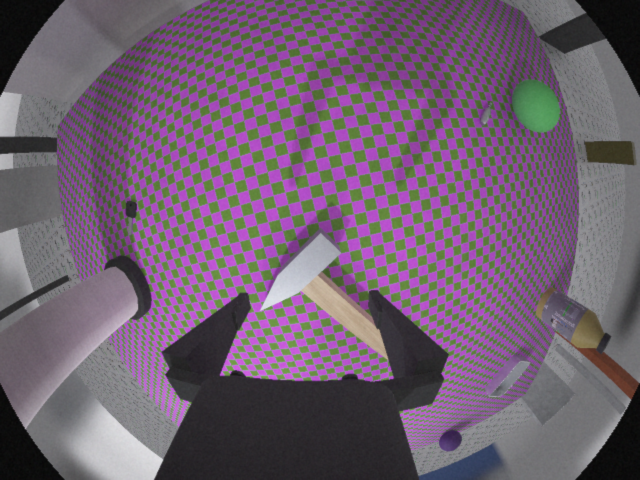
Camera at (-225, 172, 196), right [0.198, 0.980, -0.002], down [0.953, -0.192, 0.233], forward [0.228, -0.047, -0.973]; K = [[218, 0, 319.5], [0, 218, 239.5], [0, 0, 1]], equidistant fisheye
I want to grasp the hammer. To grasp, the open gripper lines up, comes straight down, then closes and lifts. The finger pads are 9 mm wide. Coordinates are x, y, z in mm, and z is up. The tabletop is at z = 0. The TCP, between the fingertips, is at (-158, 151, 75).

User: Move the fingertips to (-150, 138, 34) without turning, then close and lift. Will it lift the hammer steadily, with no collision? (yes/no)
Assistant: no

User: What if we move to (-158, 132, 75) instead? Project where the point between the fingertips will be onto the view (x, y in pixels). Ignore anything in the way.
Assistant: (280, 305)

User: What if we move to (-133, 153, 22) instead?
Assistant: (319, 295)

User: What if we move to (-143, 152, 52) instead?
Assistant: (315, 303)

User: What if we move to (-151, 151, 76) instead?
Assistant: (310, 311)

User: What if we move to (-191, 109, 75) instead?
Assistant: (232, 265)

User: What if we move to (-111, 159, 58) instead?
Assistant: (332, 338)

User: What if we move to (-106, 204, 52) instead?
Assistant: (386, 327)
